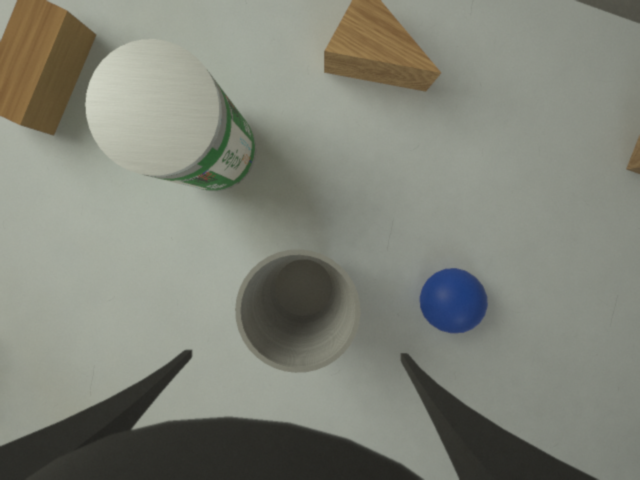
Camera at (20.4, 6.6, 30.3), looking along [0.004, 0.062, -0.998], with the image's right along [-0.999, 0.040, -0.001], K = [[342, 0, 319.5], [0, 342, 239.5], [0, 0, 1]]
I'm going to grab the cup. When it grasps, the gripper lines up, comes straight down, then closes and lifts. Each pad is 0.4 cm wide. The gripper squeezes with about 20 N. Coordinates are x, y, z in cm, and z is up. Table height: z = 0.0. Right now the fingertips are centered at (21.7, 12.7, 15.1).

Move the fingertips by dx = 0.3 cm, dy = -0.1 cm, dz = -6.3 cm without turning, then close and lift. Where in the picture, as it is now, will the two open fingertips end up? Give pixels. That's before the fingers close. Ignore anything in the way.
(224, 313) and (372, 315)

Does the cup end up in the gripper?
No
